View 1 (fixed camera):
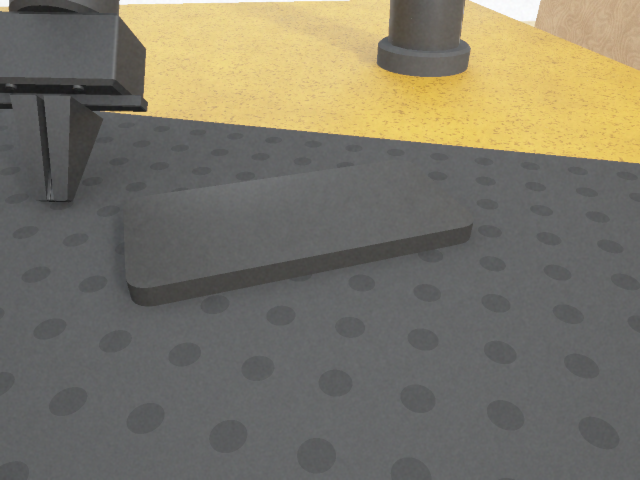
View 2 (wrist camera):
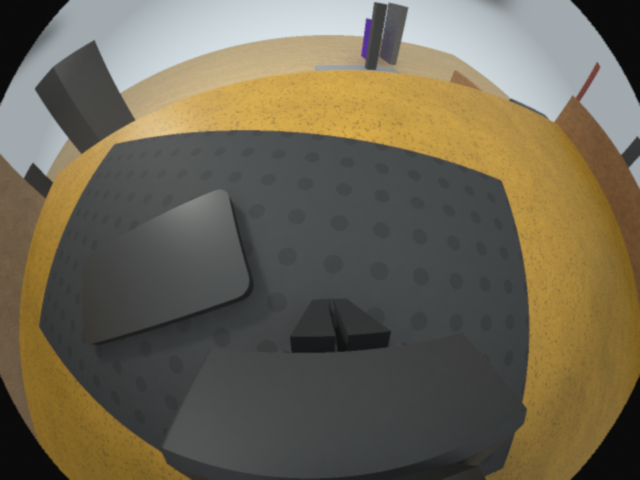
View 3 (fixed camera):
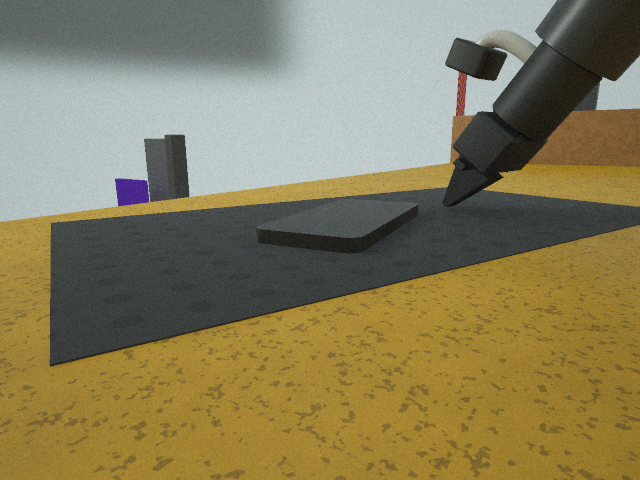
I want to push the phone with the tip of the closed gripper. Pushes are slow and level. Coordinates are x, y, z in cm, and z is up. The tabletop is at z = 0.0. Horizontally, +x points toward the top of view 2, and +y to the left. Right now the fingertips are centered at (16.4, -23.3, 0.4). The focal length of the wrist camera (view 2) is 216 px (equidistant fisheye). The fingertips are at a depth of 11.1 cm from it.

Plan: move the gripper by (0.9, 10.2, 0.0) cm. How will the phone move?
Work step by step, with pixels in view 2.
The push goes from (329, 302) to (168, 277).
In view 2, it goes mostly left.
The center of mass is at (141, 275).
The push's line passes through the center of mass.
Pushing left, through the center of mass, slides it with almost no turn.
Answer: It slides along with almost no turn.
